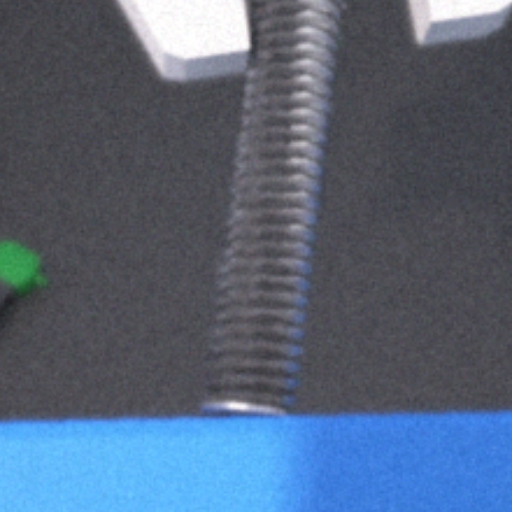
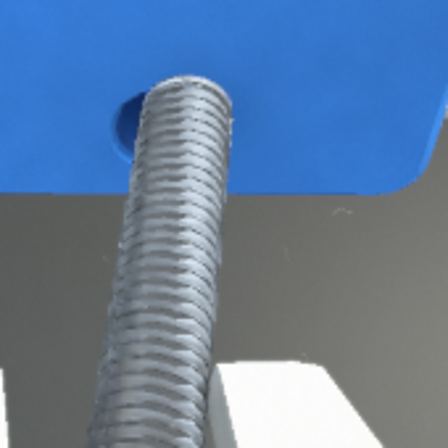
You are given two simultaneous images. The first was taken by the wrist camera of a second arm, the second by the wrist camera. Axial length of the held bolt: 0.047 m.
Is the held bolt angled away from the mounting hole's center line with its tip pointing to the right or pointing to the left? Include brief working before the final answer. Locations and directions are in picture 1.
Tip at (246, 417)
30 mm back along its center line: (290, 70)
If it were straight, that would be at (234, 62)
The difference has a component of 56.2 px to the right
At about 12.05 px/mm, that's 56.2 / 12.05 = 4.7 mm
Its tail end leans asin(4.7 / 30) = 9° that way, so its tip points to the left
So: Left

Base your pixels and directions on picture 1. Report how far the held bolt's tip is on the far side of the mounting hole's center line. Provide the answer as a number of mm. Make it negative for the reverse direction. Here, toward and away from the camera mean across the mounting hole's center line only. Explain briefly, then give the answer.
Picture 1: tip at (246, 417), mounting hole at (260, 430)
Picture 2: tip at (187, 107), mounting hole at (163, 129)
Let g be the gap along the axis, d the offset away from picture 1's camera, and s the offset to the right in picture 1
s ≈ -1.2 mm
In picture 1 it looks 1.1 mm out along the axis: 1.0 g - 0.06 d = 1.1
In picture 2 it looks -1.6 mm out along the axis: 0.65 g + 0.72 d - 0.24 s = -1.6
Solving: g = 0.9 mm, d = -3.4 mm
So: -3.4

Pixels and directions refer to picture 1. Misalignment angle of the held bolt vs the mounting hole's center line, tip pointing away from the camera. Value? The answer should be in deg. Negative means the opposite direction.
-3
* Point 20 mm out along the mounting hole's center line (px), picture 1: (253, 200)
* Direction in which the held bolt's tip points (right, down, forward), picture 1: [-0.14, 0.98, -0.10]
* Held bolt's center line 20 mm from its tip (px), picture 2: (166, 277)
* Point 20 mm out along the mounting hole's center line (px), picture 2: (182, 294)
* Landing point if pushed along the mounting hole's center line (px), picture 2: (186, 101)
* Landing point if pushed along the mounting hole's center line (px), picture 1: (246, 428)
